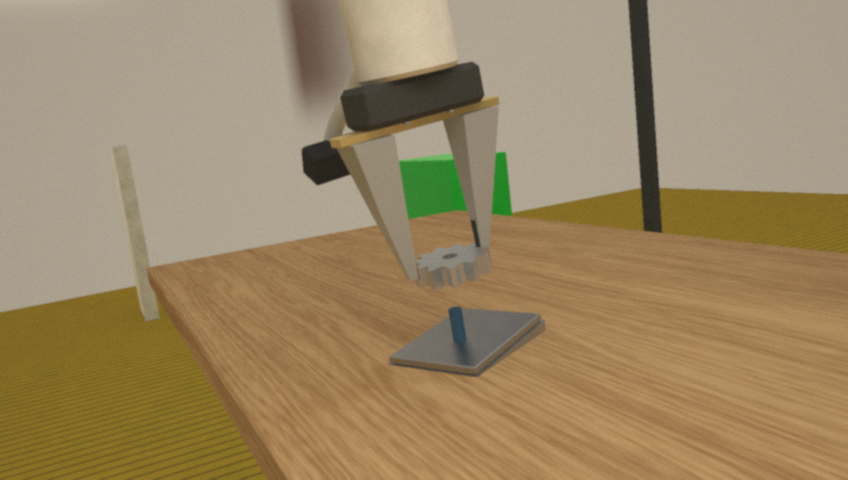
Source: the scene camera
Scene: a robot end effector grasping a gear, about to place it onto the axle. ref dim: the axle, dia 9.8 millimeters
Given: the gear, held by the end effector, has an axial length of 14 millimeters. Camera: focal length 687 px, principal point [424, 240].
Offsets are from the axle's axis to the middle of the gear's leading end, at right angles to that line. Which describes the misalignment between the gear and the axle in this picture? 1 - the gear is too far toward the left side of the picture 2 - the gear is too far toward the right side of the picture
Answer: 2
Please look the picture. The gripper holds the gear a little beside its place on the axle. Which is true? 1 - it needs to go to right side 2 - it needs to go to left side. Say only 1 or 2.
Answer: 2
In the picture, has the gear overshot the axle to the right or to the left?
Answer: It has overshot to the right.
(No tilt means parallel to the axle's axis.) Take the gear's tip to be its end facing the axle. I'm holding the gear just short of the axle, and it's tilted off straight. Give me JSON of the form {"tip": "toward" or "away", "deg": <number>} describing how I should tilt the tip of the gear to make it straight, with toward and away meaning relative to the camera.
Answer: {"tip": "toward", "deg": 2}
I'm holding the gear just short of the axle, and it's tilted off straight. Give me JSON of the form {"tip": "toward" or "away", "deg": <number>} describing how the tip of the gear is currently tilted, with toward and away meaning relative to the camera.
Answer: {"tip": "away", "deg": 2}
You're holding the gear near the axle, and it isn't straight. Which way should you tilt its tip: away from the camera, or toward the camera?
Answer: toward
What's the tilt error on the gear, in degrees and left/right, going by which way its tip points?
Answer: 2° right
